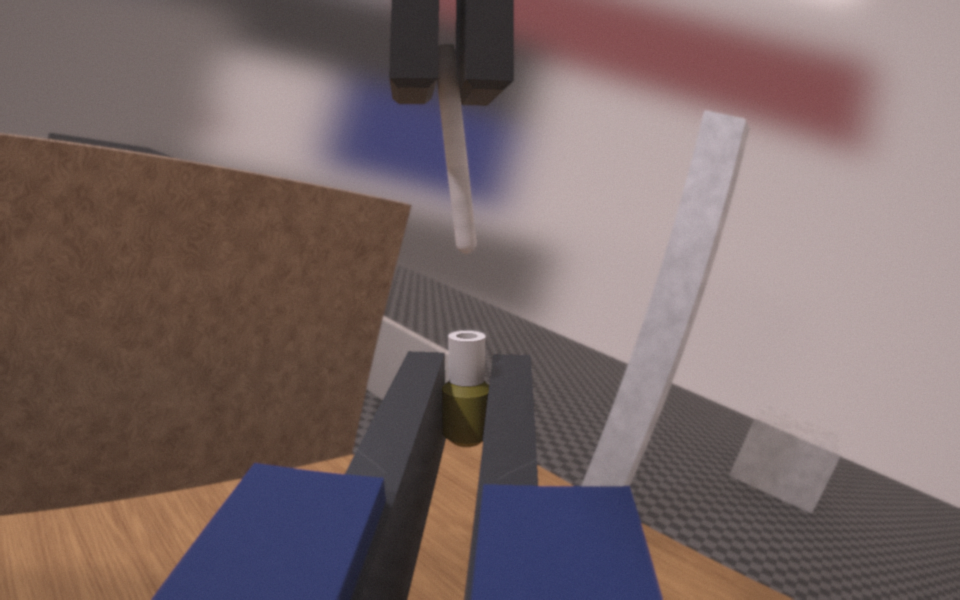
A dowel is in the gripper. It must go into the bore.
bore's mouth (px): x=466, y=335
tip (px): x=467, y=252
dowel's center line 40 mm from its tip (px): x=444, y=49
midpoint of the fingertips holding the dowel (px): x=446, y=97
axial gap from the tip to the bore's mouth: 17.1 mm
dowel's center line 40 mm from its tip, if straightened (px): x=469, y=50
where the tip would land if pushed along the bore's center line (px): x=466, y=337
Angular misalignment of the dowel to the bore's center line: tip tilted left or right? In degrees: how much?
right, 7.0 degrees
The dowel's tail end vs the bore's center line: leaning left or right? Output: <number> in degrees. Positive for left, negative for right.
+7.0
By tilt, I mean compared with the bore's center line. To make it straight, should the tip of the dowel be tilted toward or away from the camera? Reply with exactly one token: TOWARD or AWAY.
TOWARD
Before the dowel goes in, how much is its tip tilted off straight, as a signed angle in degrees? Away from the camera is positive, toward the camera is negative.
+3.6°
